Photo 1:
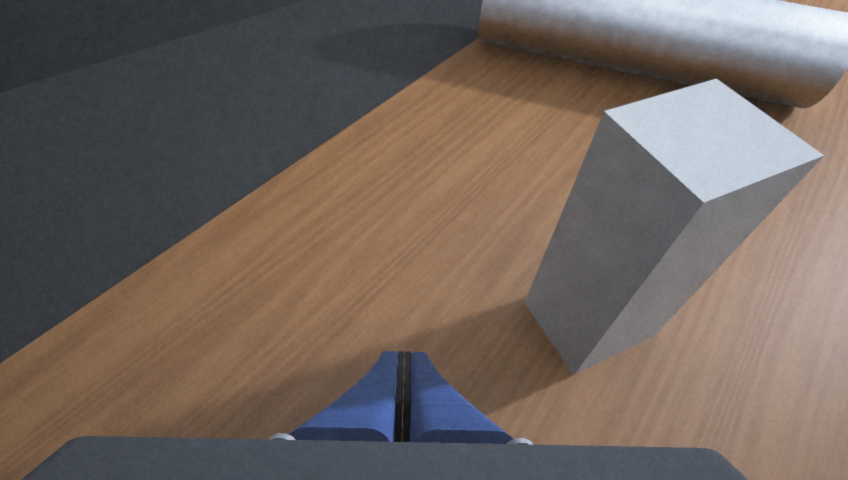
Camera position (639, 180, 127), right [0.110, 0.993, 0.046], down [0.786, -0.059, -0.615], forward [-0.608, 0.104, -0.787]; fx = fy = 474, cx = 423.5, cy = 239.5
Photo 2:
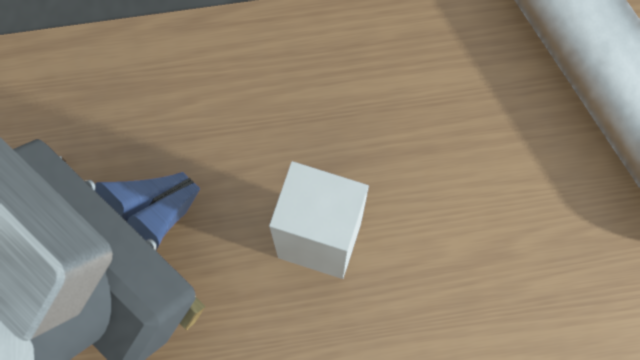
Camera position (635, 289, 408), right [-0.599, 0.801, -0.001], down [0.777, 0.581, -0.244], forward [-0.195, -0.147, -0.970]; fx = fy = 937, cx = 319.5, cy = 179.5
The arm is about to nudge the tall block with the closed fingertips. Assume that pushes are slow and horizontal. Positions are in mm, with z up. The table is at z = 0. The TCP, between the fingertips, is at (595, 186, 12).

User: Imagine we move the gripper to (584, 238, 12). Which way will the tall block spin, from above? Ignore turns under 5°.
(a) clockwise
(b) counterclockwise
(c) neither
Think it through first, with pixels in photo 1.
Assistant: The push goes from (403, 384) to (590, 327).
In photo 1, it goes mostly right.
The center of mass is at (634, 248). Projected to the push's height, it's at (601, 298).
The push's line passes below the center of mass.
Pushing right, below the center of mass, turns it counterclockwise.
Answer: b

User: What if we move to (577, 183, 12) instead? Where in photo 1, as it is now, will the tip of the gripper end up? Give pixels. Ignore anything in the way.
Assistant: (387, 319)
